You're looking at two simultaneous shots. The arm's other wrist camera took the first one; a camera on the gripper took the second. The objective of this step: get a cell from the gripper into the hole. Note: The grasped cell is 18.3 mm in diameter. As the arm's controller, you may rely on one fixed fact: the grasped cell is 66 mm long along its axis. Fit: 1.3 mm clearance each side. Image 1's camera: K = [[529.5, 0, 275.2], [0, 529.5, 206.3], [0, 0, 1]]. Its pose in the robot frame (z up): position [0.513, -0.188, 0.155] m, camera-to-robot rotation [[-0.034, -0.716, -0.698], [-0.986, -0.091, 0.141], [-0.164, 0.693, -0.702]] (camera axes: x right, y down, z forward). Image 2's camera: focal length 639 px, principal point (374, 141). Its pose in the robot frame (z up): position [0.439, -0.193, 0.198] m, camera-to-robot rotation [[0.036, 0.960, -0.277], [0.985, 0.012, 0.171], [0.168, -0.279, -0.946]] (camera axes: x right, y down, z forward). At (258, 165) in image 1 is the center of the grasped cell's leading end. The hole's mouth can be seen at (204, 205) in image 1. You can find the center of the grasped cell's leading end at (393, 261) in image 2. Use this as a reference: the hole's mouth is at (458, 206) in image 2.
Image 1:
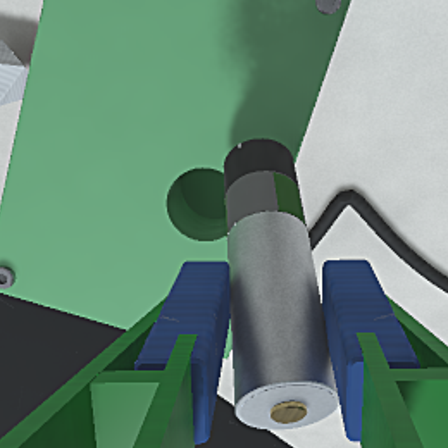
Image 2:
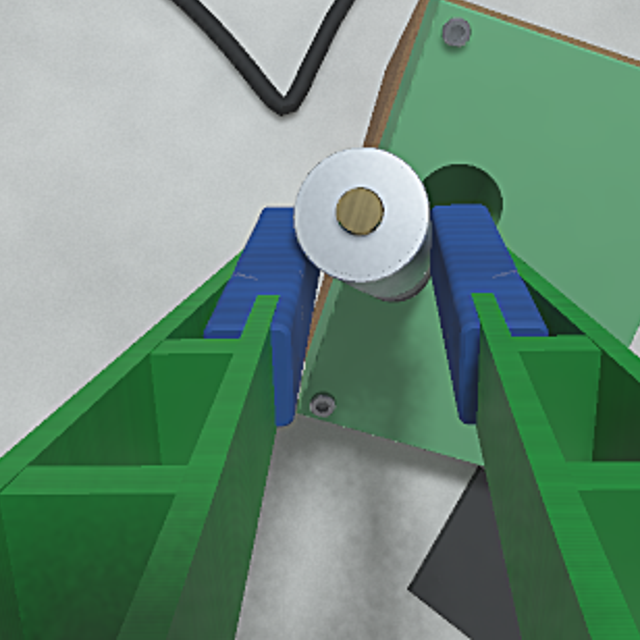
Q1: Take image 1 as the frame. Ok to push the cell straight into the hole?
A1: Not yet. Tilt the cell's back end 6° left and 30° toward the top of the picture, pivoting on its leading end. Move the cell 15.0 mm left and 11.7 mm toward the bottom of the picture. Then push it straight in.
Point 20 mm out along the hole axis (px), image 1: (193, 225)
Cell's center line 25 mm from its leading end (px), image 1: (267, 237)
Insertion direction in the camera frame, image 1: [0.00, -0.24, 0.97]
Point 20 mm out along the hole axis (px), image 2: (470, 240)
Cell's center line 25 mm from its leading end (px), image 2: (384, 248)
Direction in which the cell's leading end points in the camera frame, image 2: [0.10, 0.28, 0.96]
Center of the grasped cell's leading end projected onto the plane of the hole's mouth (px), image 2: (393, 253)
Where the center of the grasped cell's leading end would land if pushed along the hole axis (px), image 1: (259, 162)

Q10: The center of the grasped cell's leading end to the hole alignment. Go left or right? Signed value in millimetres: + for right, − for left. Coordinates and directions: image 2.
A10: +17.2
